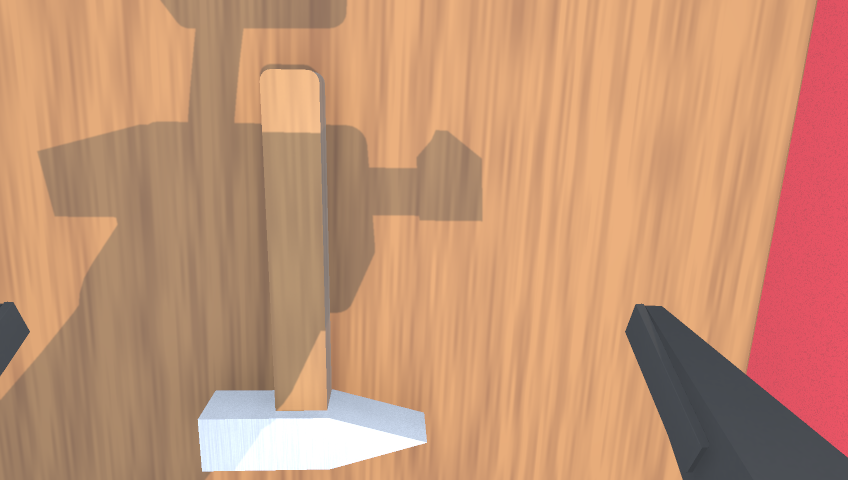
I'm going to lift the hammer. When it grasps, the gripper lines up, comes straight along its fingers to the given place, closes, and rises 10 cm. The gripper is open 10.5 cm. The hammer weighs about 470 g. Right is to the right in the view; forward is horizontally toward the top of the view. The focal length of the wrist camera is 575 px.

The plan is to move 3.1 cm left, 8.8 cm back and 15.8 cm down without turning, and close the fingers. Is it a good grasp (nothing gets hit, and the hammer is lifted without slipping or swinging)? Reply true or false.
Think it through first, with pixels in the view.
Open fingertips: (196, 372) and (419, 371)
Their height above the table: 0.7 cm
Way in: clear.
The fingers overlap it by 1.5 cm from their tips.
Width at the pads: 5.5 cm
Once gripped, the pads press on it about 10° from head-on.
Weight: about 470 g
Center of mass: (297, 413)
The pads can hold that.
Answer: true
